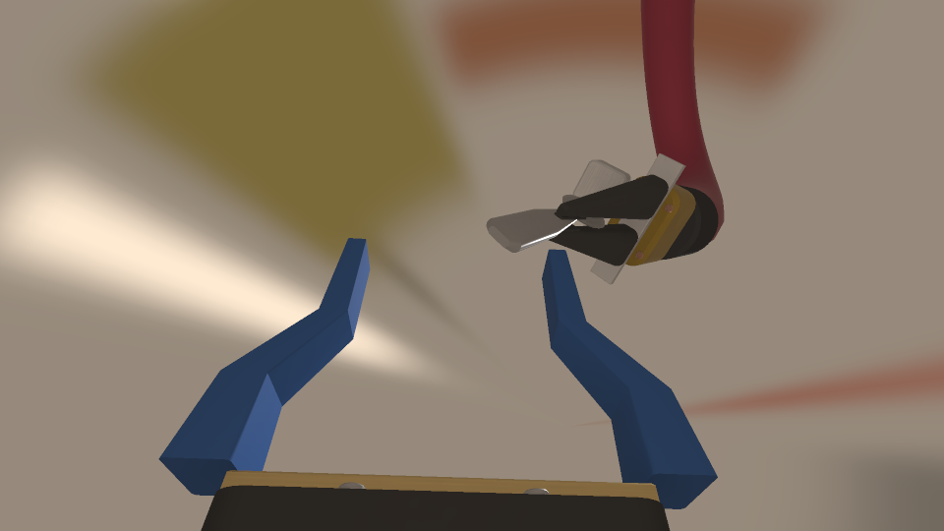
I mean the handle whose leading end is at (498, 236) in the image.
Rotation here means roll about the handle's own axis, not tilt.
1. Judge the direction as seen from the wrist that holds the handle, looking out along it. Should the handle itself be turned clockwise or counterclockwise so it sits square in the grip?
Clockwise
